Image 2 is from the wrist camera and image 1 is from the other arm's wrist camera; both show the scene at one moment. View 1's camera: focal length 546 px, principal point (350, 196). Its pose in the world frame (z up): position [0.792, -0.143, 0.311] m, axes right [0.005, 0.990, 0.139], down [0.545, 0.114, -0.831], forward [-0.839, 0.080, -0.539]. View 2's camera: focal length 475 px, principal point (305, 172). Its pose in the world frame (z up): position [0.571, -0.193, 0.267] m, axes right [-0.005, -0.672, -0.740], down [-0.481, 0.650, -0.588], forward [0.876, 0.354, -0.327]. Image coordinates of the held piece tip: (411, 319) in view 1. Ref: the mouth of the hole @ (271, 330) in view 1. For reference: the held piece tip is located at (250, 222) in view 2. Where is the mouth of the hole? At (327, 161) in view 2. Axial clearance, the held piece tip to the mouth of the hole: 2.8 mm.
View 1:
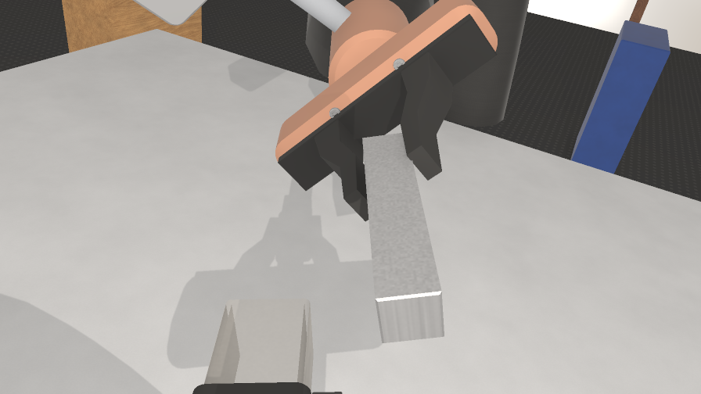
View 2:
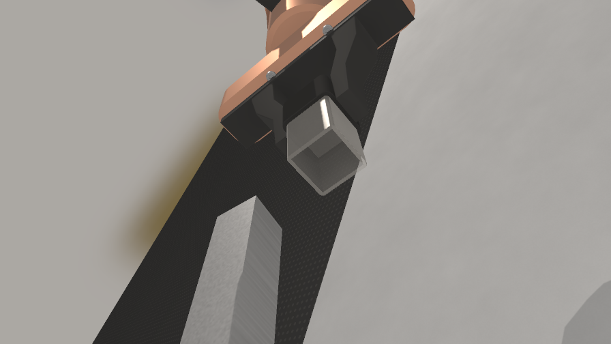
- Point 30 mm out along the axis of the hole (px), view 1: (283, 252)
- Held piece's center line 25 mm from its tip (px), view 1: (400, 251)
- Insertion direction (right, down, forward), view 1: [0.01, 0.51, -0.86]
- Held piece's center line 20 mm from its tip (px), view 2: (243, 260)
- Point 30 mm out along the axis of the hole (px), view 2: (336, 218)
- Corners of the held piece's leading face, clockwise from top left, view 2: (220, 216), (255, 196), (280, 227), (245, 246)
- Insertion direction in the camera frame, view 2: [-0.04, -0.51, 0.86]
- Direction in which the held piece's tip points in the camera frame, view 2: [0.00, -0.46, 0.89]
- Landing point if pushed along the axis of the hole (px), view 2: (250, 217)
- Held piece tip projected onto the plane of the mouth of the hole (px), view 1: (412, 328)

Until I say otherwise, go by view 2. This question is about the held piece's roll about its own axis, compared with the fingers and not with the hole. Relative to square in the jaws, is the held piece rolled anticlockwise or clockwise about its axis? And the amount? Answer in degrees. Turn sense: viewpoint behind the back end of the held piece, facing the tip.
31° anticlockwise

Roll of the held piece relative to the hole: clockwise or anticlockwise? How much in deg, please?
7° clockwise

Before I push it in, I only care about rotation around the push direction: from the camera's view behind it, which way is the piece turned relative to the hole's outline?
Clockwise

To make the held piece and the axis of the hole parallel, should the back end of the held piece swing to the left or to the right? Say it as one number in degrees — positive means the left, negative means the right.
-2

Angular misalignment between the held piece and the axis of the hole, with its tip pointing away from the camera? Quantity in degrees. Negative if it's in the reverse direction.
3

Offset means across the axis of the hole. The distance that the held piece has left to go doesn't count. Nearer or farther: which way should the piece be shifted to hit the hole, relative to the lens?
Nearer

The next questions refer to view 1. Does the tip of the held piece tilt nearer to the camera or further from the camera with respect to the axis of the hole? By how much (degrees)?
4° further

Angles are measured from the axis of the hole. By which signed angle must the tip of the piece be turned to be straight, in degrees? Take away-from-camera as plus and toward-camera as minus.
-4°

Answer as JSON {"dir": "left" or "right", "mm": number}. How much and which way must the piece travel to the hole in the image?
{"dir": "left", "mm": 32.5}

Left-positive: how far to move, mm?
32.5 mm
